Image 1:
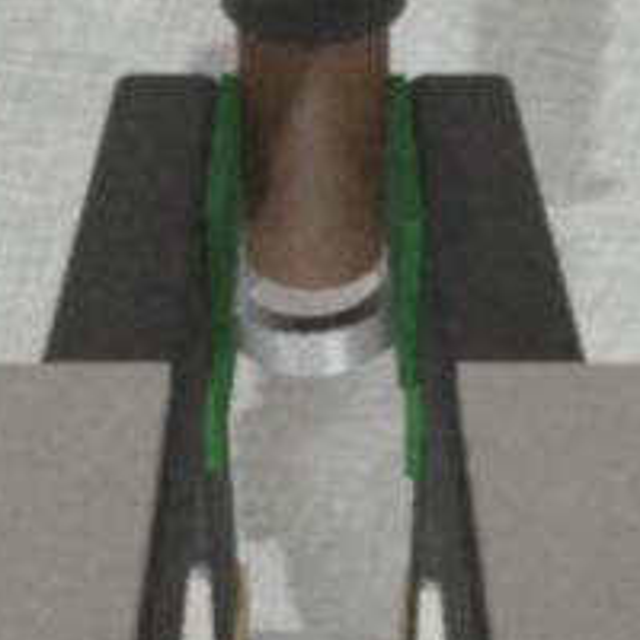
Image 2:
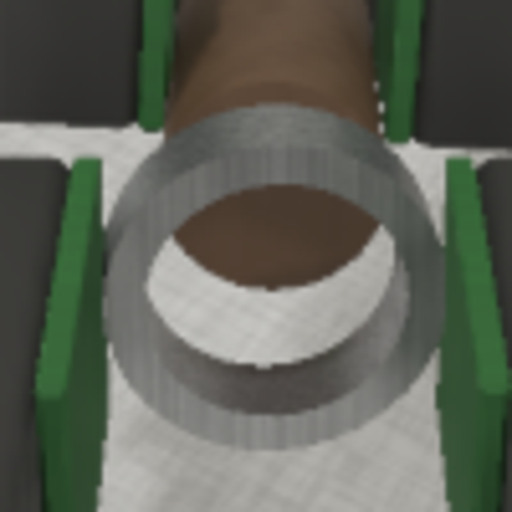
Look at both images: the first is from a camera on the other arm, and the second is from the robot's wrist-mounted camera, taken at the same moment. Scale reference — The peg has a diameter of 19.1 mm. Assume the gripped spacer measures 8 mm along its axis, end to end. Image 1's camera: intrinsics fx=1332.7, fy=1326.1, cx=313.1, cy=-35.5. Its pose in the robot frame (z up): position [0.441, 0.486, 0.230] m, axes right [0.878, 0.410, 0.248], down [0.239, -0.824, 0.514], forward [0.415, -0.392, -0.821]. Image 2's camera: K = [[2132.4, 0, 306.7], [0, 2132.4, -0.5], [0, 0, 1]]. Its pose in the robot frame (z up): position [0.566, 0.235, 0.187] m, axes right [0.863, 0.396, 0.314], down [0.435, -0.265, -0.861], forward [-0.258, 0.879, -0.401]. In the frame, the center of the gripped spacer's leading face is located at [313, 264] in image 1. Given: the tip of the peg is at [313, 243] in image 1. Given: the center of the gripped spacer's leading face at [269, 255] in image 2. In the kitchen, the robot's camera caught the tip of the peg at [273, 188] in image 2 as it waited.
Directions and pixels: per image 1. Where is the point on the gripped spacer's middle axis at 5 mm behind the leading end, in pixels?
[316, 291]

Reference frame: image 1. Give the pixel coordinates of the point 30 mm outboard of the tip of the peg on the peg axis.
[314, 406]

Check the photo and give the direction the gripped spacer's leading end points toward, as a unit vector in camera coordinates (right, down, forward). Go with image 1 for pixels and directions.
[-0.09, -0.88, -0.47]

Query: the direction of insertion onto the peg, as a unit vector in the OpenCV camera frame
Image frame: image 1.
[0.00, -0.89, -0.46]

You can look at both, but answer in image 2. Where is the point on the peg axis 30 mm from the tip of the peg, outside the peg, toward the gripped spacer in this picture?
[272, 374]

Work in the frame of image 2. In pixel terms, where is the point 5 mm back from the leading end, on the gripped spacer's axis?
[274, 285]

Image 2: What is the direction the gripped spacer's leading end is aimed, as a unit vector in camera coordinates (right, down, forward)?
[-0.10, -0.37, 0.92]

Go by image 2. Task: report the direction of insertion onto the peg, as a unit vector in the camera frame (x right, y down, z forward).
[-0.01, -0.35, 0.94]

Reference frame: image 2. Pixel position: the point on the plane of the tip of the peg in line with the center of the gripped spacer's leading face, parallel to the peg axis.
[269, 221]

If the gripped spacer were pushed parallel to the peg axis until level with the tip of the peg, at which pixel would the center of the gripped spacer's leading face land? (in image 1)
[313, 229]

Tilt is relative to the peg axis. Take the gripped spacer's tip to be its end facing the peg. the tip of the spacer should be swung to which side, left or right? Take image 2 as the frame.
right

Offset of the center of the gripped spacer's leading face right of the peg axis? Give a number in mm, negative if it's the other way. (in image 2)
-0.3

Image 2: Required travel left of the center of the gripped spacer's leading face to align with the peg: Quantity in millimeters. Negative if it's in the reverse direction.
-0.3

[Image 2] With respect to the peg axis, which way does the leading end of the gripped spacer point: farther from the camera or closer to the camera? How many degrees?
1° closer

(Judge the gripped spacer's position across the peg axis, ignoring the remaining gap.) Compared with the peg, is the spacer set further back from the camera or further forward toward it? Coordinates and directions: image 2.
Further back
